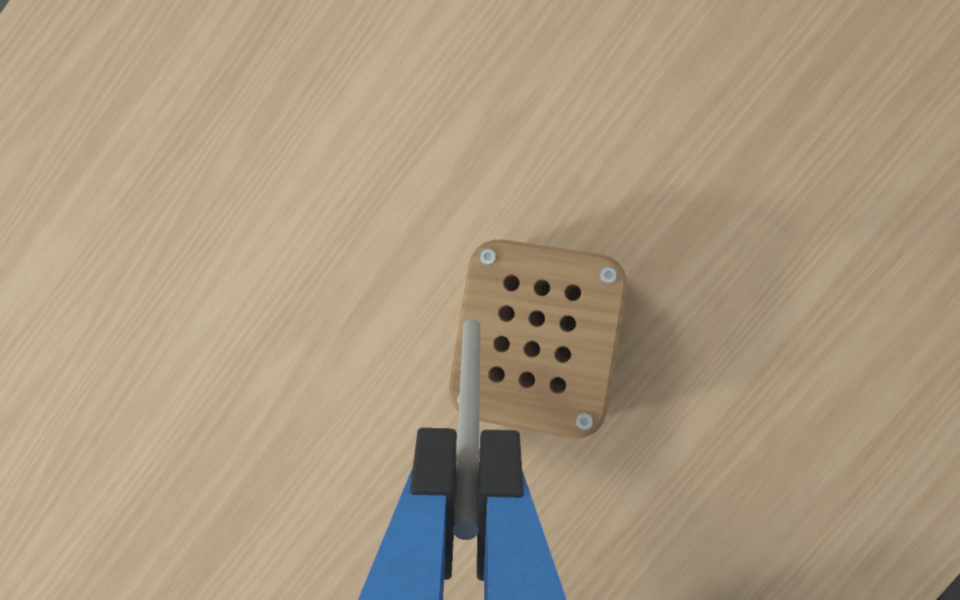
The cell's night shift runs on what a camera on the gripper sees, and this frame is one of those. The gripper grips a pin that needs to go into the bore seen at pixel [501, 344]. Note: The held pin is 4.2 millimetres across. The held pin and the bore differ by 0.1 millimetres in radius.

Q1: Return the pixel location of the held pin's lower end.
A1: (471, 326)
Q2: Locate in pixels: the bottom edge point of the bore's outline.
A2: (501, 352)
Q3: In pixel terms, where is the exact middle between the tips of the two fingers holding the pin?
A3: (467, 472)
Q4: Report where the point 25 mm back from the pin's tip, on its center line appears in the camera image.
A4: (470, 382)
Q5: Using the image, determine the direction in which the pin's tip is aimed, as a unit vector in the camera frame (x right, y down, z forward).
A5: [0.01, -0.46, 0.89]
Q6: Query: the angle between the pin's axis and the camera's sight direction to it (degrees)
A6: 29
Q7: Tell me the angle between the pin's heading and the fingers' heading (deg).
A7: 0
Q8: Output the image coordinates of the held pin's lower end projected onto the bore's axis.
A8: (488, 348)
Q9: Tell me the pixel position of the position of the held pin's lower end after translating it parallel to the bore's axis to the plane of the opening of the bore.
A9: (487, 325)
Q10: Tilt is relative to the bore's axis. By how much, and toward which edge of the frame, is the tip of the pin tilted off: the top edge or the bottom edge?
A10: 28° toward the top edge
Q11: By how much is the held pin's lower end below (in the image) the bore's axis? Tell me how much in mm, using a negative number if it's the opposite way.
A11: -5.2
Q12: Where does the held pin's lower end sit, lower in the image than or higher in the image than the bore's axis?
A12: Higher
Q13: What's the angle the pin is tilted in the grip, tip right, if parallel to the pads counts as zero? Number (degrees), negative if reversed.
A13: 0
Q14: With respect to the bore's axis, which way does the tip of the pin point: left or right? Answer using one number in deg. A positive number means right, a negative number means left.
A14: -8
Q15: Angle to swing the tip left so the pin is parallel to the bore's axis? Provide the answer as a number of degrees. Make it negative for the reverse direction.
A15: -8
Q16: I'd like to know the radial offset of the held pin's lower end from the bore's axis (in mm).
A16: 6.6
